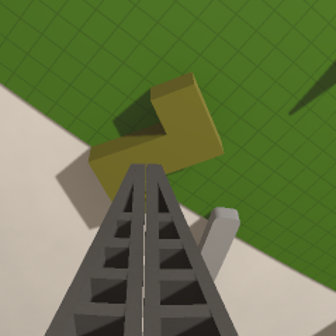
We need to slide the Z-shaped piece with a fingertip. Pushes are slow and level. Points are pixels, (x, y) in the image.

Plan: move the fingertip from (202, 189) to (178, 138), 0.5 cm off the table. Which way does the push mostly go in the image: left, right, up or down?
up

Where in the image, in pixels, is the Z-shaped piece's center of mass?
(155, 151)

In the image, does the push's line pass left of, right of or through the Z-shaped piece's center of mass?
Right of it

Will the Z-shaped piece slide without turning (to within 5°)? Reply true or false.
false
